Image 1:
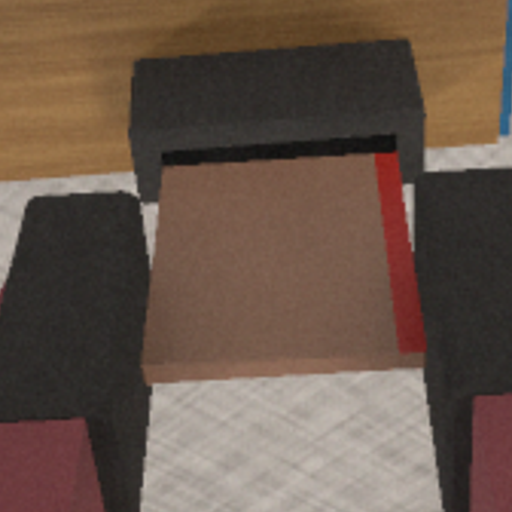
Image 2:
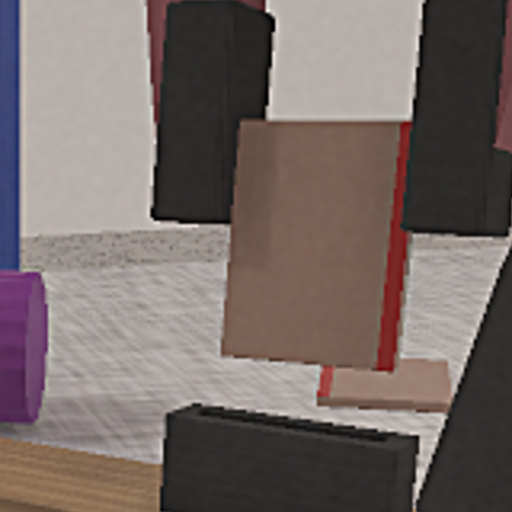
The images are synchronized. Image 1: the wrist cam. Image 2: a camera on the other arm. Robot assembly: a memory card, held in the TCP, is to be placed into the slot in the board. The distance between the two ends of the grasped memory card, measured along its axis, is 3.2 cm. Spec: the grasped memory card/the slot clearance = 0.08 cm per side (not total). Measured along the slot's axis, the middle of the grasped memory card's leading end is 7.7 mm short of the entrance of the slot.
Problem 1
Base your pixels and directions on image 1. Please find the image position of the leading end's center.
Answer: [280, 167]
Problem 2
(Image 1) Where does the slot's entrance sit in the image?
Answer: [279, 157]
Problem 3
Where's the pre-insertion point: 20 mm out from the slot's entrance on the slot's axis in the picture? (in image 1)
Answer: [288, 280]
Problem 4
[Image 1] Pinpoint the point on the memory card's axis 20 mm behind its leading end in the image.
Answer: [282, 283]
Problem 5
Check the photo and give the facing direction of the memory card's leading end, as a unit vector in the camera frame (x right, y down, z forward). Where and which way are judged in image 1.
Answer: [-0.01, -0.62, 0.78]
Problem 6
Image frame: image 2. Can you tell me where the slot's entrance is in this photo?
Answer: [289, 425]
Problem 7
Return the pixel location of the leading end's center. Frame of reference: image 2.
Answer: [306, 363]
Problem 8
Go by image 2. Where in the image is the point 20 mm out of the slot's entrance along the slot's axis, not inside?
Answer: [303, 275]
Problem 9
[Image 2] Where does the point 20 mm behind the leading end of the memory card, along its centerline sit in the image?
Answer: [320, 213]
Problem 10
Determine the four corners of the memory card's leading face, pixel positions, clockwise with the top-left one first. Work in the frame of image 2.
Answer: [219, 356], [225, 355], [398, 371], [393, 372]
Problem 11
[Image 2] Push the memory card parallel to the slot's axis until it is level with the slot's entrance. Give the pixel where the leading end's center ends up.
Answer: [301, 419]
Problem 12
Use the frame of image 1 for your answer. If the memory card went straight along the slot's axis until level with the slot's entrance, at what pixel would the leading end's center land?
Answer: [277, 123]
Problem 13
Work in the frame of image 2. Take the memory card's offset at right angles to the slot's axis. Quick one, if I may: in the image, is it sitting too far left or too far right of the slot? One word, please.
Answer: right
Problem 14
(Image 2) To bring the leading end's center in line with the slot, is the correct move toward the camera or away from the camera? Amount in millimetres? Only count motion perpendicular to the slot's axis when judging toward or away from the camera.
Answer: 4.2 mm toward
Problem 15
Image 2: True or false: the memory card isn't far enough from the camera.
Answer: False
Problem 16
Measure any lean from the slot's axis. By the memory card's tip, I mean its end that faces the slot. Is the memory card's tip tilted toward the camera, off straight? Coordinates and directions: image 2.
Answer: Yes.
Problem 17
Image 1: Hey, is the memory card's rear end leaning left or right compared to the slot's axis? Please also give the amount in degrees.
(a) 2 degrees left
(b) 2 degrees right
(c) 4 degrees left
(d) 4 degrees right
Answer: a
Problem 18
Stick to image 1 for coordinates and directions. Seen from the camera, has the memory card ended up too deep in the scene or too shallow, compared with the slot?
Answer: Too shallow
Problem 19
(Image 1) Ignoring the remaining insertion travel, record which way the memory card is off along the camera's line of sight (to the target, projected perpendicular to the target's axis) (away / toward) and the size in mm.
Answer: Toward, 4.5 mm
